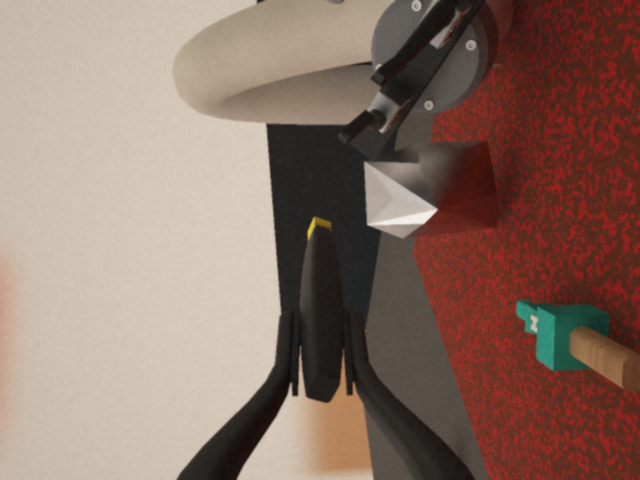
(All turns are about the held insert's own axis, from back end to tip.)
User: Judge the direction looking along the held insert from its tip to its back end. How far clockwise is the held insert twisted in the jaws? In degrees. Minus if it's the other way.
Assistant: -22

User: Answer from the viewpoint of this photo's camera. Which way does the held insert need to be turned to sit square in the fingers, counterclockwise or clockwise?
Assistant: counterclockwise

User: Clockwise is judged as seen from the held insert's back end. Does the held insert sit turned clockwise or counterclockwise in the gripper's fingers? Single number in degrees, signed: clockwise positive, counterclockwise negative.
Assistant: 22

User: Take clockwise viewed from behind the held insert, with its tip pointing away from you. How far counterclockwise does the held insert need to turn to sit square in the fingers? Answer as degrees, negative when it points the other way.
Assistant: 22
